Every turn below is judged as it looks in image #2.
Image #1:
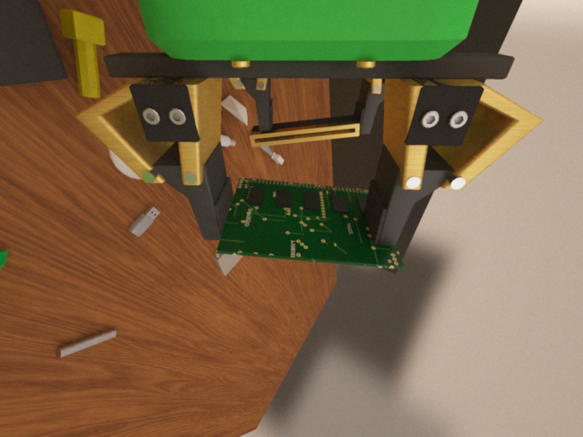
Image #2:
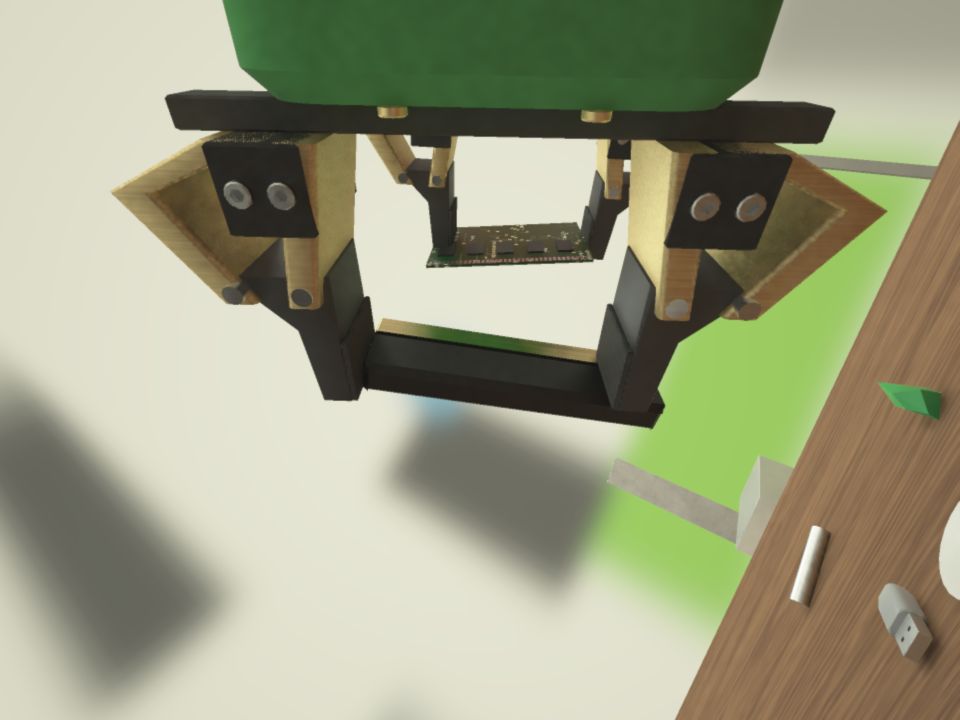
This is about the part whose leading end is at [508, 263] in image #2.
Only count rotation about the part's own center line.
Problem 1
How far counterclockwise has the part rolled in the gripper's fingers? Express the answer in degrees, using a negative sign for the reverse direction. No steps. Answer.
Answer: +6
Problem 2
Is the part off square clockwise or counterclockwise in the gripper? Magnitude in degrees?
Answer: counterclockwise, 6 degrees
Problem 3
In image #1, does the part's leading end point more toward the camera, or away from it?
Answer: away
